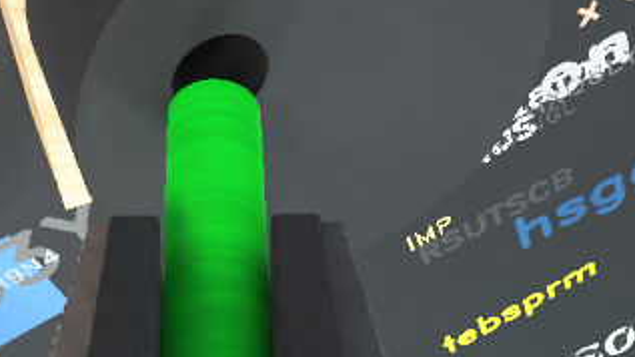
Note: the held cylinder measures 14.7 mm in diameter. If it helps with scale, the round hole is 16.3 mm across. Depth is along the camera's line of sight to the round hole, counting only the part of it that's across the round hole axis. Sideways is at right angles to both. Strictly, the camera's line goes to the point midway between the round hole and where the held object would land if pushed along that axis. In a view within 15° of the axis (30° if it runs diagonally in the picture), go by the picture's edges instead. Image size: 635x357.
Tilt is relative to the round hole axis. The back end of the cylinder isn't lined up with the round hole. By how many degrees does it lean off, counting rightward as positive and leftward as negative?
-18°

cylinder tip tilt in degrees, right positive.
18

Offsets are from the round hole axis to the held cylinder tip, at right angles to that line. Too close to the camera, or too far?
Too far.

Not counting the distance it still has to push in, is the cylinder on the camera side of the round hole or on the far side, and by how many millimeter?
On the far side, 4.2 mm.

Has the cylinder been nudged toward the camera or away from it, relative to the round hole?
Away from it

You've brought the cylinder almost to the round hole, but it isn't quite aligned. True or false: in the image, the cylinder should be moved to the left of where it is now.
False

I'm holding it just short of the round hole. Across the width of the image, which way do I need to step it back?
To the right.

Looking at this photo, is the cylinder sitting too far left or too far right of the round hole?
It's sitting too far left.
